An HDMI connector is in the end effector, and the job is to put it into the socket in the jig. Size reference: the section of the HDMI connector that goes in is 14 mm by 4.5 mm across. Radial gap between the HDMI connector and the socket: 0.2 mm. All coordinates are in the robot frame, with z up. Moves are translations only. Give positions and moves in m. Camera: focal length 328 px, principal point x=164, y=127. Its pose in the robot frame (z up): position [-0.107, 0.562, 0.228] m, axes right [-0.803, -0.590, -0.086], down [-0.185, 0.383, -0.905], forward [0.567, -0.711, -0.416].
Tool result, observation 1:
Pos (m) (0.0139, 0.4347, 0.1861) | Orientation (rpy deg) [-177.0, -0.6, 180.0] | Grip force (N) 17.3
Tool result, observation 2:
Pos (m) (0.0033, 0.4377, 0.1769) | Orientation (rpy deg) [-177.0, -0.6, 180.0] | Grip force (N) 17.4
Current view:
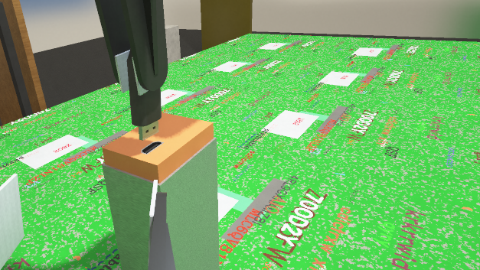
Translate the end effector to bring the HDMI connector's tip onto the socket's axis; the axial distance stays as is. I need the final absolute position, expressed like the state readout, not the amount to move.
(0.0033, 0.4359, 0.1769)

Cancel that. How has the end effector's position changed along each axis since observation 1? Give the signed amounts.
(-0.0106, 0.0030, -0.0092)
